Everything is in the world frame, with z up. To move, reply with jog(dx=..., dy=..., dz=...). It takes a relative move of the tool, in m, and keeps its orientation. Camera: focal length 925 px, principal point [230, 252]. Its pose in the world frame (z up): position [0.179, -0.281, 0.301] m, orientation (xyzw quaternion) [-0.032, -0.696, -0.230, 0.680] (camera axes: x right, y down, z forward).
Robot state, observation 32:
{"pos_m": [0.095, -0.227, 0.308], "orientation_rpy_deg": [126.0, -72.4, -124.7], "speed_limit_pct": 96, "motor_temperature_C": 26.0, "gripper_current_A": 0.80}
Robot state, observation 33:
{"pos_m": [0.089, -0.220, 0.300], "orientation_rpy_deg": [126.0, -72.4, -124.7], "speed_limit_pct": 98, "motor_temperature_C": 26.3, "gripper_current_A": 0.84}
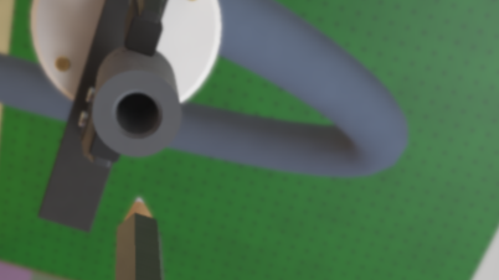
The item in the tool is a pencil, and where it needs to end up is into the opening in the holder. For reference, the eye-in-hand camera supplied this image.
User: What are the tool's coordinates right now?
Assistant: [0.089, -0.220, 0.300]
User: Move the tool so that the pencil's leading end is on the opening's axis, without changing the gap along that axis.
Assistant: jog(dx=0.001, dy=-0.012, dz=-0.003)
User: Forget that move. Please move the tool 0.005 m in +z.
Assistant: jog(dx=0.000, dy=0.000, dz=0.005)
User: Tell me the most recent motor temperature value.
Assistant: 26.3 C
